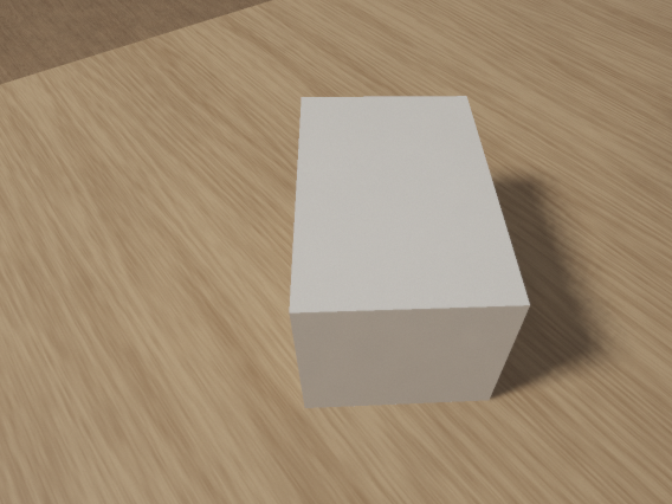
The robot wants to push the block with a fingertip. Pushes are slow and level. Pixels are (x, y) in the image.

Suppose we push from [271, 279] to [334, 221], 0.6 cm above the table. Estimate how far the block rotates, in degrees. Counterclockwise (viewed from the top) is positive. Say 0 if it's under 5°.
-21
